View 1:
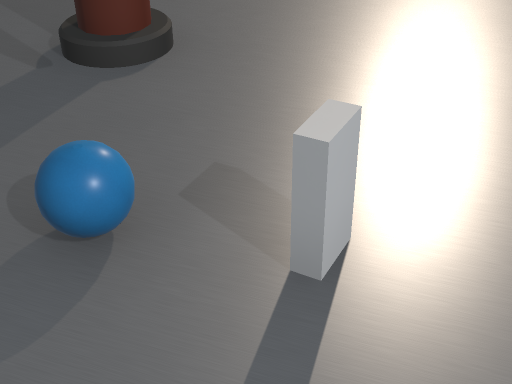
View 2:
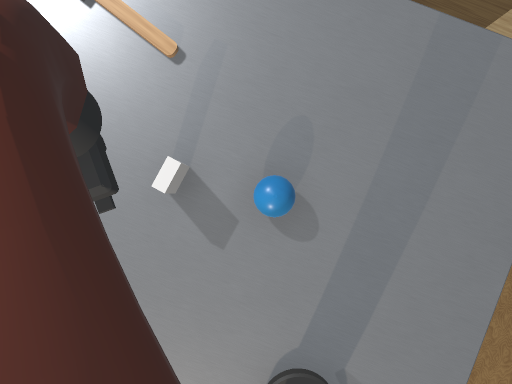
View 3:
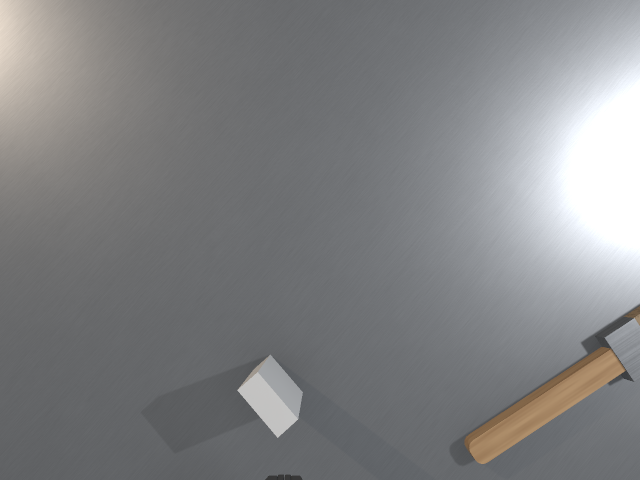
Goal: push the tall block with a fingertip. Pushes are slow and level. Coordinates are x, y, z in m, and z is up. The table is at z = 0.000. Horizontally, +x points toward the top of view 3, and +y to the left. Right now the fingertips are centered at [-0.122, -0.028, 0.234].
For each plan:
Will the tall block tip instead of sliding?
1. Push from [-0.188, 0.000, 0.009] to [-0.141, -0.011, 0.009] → No.
